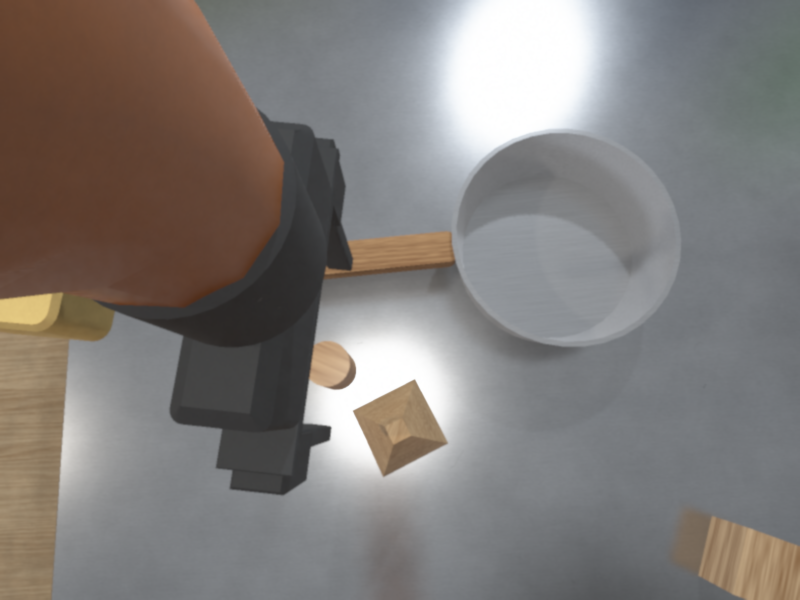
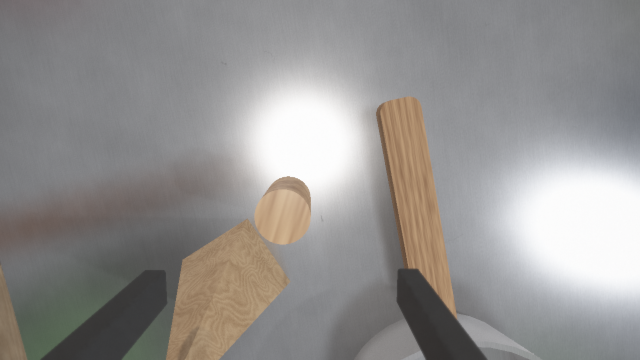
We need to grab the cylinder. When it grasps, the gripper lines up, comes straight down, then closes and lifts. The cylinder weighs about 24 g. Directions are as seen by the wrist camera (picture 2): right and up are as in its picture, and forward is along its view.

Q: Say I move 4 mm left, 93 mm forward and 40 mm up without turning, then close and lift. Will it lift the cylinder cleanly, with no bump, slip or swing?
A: No.

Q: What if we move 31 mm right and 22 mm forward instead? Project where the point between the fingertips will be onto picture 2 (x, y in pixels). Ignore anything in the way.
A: (361, 271)

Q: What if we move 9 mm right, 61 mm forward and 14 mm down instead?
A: (311, 280)

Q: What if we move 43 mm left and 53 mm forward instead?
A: (206, 256)
